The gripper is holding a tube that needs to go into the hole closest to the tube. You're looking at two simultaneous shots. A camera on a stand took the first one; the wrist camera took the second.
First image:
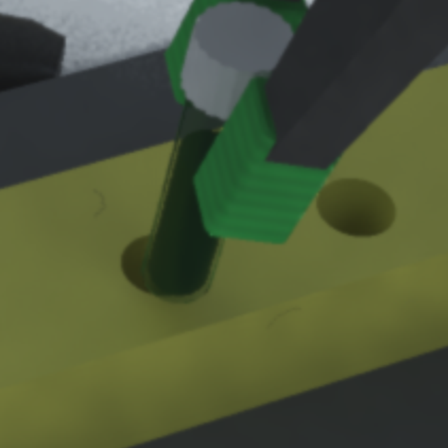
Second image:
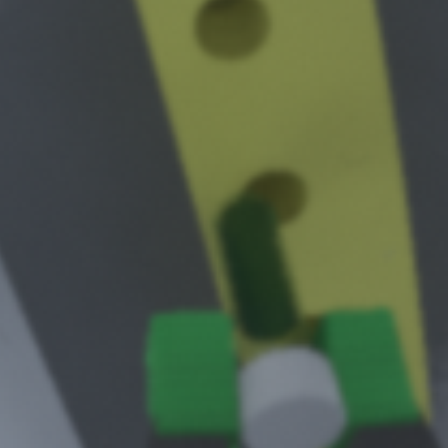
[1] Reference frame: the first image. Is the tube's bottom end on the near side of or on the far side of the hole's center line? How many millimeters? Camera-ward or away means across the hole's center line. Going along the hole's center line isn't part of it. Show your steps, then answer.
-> The first image: tip at [175, 279], hole at [161, 264]
The second image: tip at [242, 214], hole at [273, 199]
Let g be the gap along the axis, d the offset away from the first image's camera, and s the offset to the right in the first image
s ≈ 2.2 mm
In the first image it looks -1.4 mm out along the axis: 0.66 g + 0.75 d = -1.4
In the second image it looks -4.9 mm across the axis (right is positive): 0.77 d - 0.64 s = -4.9
Solving: g = 3.0 mm, d = -4.5 mm
So: 4.5 mm to the near side
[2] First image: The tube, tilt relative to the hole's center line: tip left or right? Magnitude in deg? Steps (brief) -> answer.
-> Tip at [175, 279]
30 mm back along its center line: [224, 108]
If it were straight, that would be at [214, 110]
The difference has a component of 8.9 px right
At about 8.77 px/mm, that's 8.9 / 8.77 = 1.0 mm
Its rear end leans asin(1.0 / 30) = 2° that way, so its tip points left
So: 2° left
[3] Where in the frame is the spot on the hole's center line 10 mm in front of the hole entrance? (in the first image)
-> [172, 213]
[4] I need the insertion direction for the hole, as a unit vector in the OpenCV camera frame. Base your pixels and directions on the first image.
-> [-0.02, 0.58, 0.81]
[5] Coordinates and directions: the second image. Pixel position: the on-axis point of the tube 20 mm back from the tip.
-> [265, 306]
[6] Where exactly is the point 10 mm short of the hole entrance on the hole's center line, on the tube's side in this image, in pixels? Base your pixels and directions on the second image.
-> [285, 239]
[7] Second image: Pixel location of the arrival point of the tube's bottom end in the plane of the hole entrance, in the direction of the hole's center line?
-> [239, 203]
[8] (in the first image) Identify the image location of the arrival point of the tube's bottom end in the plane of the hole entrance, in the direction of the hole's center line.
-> [171, 294]
